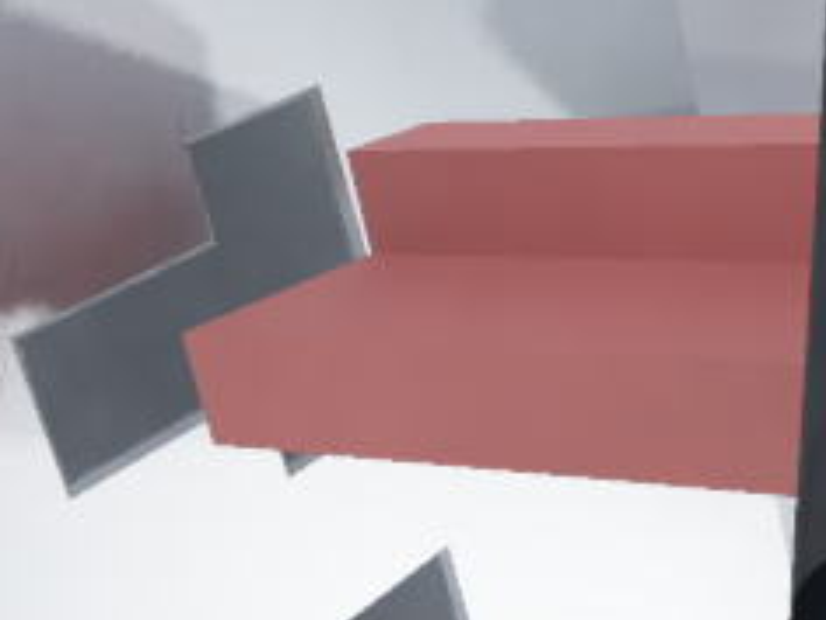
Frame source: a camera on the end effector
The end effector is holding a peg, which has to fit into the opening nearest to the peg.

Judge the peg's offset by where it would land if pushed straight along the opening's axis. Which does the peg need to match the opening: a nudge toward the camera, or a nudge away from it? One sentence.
It needs a nudge toward the camera.
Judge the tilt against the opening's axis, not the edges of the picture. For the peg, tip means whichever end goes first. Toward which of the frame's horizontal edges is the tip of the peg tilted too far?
Toward the bottom edge
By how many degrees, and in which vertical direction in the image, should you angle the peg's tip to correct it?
4° up
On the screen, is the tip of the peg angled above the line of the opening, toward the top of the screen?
No
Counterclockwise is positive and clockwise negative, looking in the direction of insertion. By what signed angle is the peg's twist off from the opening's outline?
-5°
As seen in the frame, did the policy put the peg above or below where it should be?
Above
